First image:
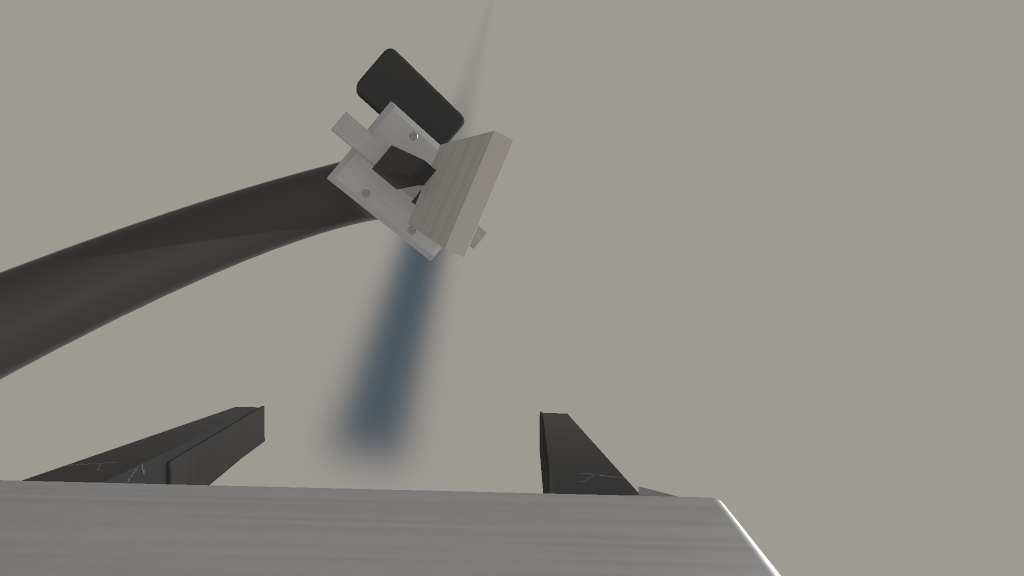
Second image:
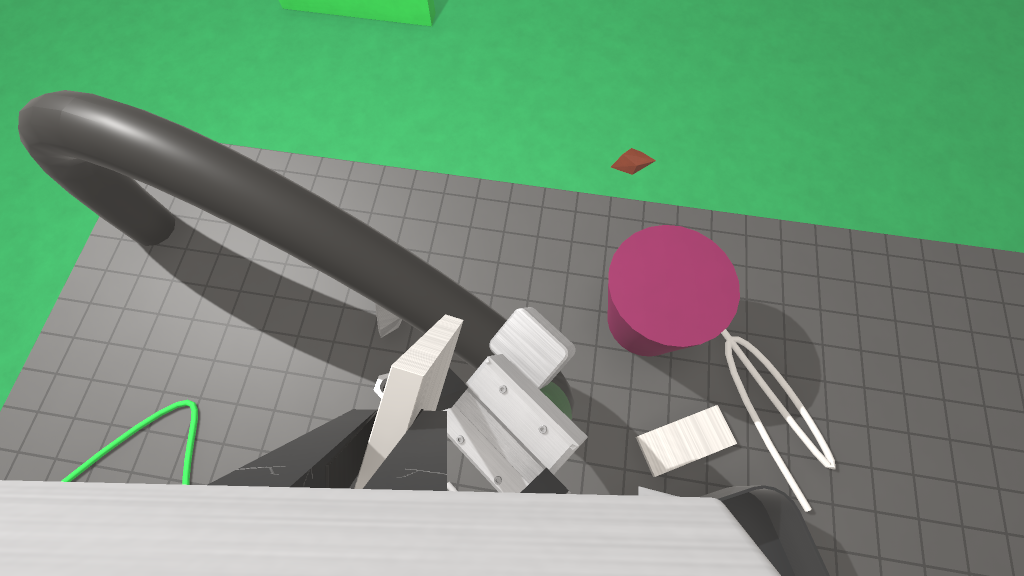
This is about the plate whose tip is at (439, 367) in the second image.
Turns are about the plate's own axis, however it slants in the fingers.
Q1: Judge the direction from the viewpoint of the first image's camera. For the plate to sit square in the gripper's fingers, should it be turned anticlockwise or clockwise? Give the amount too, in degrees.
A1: 17 degrees clockwise
